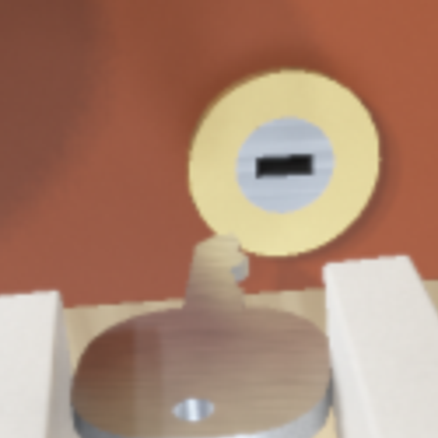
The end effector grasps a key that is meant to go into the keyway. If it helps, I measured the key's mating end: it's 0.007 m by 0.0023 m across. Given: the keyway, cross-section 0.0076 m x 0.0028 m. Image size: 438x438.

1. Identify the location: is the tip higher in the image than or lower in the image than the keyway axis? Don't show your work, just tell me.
lower

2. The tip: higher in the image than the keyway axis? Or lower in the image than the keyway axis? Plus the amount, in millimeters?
lower, 7 mm

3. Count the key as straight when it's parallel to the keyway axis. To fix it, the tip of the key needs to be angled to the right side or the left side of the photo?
It needs to be angled to the left side.

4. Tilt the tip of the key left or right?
Left

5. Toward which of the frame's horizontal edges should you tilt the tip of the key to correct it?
Toward the bottom edge

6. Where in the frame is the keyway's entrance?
[285, 165]

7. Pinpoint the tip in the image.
[226, 242]

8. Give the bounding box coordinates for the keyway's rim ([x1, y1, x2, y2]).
[256, 153, 314, 177]

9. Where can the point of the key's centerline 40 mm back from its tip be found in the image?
[196, 418]

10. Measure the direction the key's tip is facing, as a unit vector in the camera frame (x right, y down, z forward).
[0.13, -0.40, 0.91]

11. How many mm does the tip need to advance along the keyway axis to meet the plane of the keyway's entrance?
8 mm

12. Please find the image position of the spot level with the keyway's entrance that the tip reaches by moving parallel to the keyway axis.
[213, 217]
